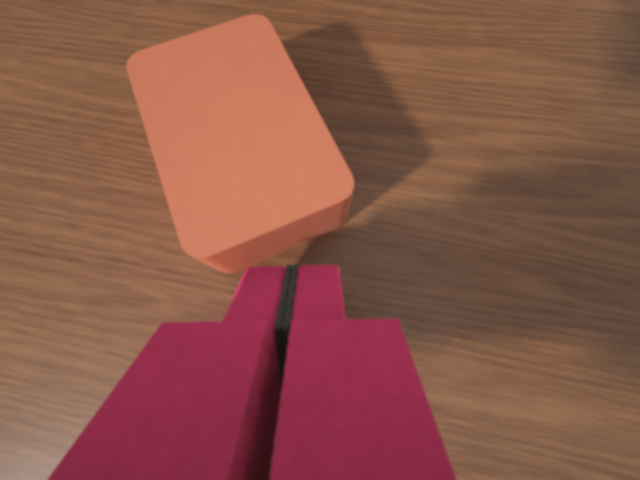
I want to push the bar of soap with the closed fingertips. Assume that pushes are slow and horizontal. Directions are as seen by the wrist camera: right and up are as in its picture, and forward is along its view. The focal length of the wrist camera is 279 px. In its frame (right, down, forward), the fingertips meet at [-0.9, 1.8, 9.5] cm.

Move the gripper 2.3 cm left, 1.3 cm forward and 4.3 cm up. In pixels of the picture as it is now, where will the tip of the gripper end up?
[237, 177]

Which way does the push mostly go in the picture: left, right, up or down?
up

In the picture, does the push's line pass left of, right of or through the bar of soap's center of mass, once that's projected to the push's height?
Left of it

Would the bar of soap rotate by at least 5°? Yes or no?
Yes

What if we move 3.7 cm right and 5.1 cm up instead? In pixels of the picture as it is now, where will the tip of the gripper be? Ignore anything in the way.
[403, 143]
